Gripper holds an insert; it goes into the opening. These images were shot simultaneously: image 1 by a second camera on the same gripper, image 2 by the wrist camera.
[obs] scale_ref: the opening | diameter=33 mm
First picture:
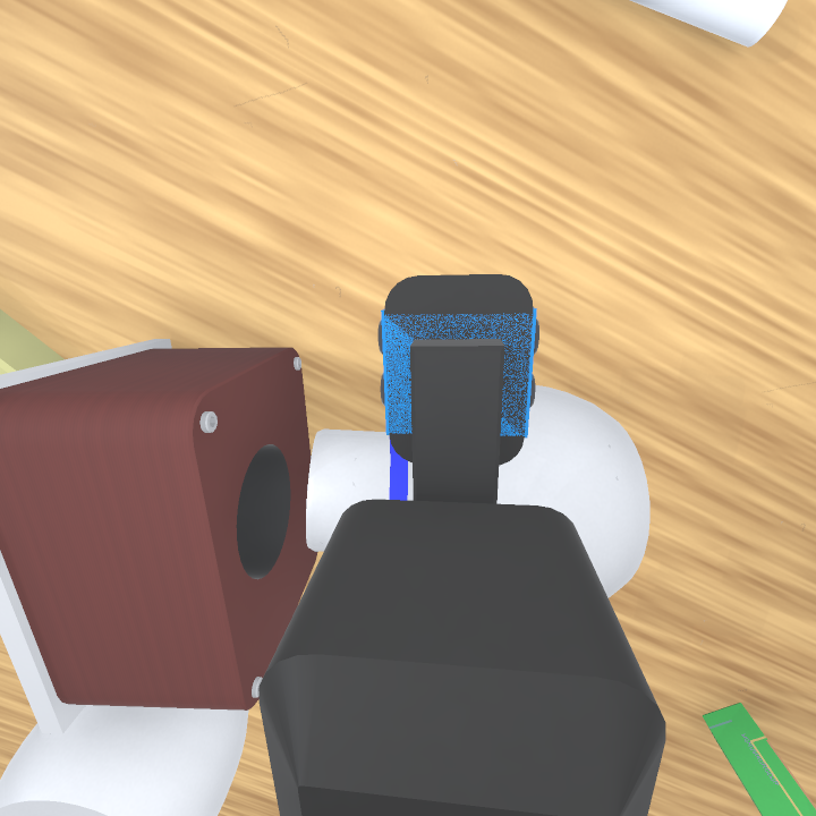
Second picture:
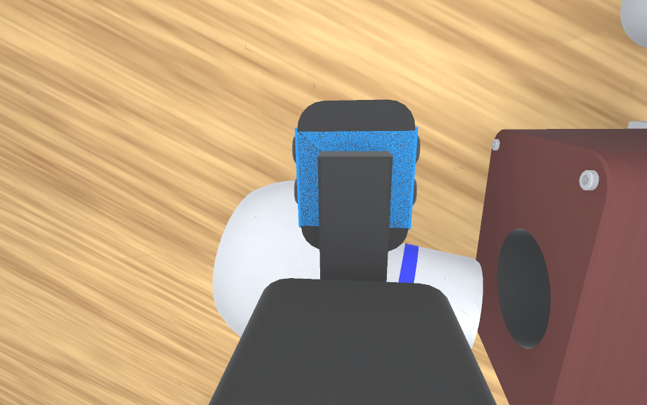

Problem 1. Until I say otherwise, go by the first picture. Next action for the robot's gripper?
Swing the insert's tail end 10.7 degrees toward the camera, pivoting on its leading end. Shift the insert 5 mm down in the image and 5 mm away from the camera. Then slide it straight in.
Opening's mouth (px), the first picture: [267, 509]
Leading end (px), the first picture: [314, 487]
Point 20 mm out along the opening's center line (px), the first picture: [345, 509]
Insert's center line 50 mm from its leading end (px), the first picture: [510, 494]
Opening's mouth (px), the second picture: [519, 286]
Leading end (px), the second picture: [469, 307]
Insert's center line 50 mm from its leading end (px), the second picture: [310, 267]
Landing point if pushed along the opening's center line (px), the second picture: [517, 311]
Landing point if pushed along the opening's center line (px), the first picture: [261, 487]
